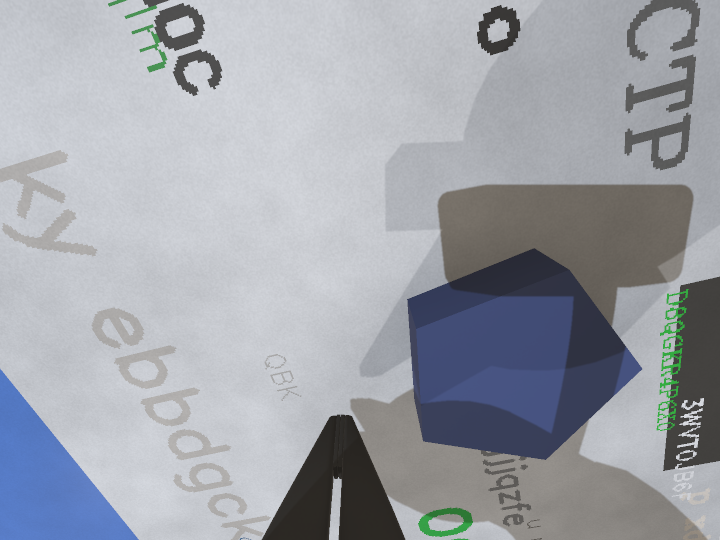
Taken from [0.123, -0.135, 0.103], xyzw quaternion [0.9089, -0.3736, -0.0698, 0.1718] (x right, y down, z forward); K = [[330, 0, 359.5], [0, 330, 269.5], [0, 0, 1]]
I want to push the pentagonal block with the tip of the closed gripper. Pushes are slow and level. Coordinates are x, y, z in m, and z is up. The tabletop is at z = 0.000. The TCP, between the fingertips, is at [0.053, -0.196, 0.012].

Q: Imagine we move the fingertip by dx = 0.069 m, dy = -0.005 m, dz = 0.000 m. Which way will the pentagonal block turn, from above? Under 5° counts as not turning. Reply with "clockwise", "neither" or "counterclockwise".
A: clockwise
